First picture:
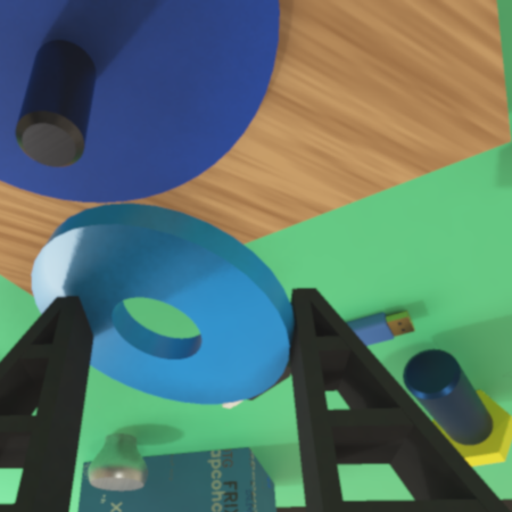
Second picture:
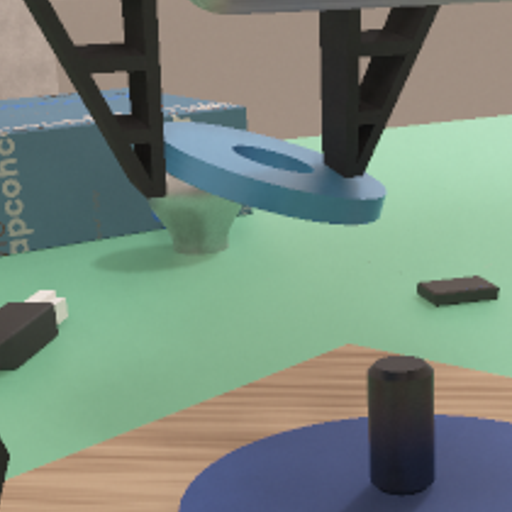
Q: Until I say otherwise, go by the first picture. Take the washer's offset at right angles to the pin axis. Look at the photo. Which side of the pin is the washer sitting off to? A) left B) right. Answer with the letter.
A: B
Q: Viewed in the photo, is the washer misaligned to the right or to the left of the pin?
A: Right
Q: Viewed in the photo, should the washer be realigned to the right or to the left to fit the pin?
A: Left
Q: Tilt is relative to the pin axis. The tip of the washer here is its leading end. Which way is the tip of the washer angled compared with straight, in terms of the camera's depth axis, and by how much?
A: Away from the camera, 2.7°
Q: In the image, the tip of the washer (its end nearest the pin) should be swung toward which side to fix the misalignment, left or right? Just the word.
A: left
